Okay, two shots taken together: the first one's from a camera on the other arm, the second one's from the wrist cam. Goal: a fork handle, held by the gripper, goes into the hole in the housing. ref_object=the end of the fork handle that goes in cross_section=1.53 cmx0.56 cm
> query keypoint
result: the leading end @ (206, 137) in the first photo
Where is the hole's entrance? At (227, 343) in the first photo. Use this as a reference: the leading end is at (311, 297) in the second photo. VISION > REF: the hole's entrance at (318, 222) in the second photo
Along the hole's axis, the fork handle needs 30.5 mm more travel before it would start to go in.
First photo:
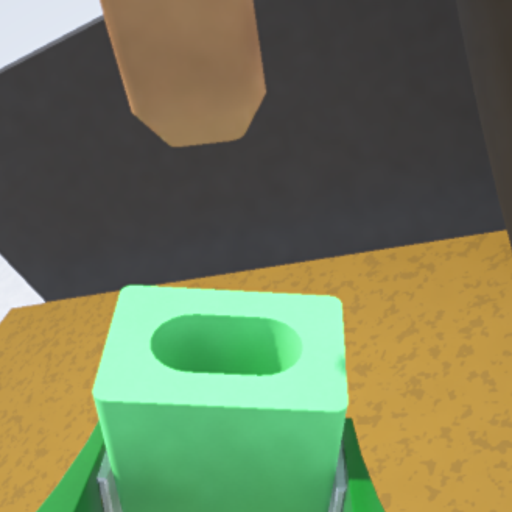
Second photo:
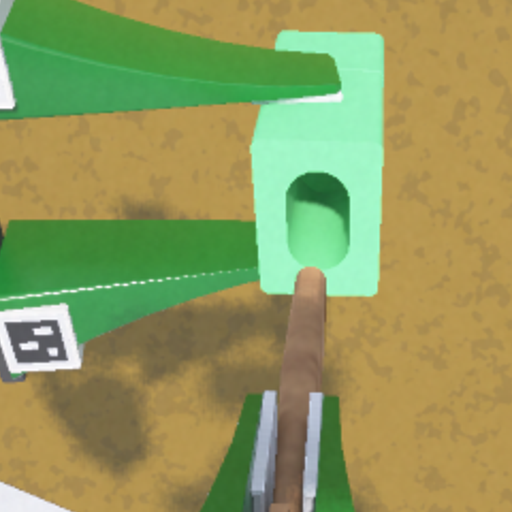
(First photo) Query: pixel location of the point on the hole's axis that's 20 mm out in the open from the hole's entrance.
(224, 223)
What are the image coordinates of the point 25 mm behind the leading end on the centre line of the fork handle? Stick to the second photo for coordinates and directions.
(304, 359)
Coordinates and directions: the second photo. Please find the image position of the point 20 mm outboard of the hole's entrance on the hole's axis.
(312, 274)
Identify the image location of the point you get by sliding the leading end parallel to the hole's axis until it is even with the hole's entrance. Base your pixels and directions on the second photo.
(320, 214)
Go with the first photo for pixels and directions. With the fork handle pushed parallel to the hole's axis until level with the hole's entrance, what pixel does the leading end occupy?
(215, 340)
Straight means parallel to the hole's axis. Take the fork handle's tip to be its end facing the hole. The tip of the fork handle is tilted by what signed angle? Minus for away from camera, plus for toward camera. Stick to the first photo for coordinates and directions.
+2°
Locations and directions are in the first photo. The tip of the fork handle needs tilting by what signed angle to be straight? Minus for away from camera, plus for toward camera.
-2°
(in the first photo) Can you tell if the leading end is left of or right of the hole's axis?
left
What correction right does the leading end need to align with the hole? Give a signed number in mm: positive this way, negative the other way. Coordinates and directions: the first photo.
1.8
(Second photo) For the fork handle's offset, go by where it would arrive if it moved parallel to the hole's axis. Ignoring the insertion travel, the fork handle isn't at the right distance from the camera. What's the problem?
It's too close to the camera.
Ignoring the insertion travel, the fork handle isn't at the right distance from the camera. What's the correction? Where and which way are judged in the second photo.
Move it farther from the camera.
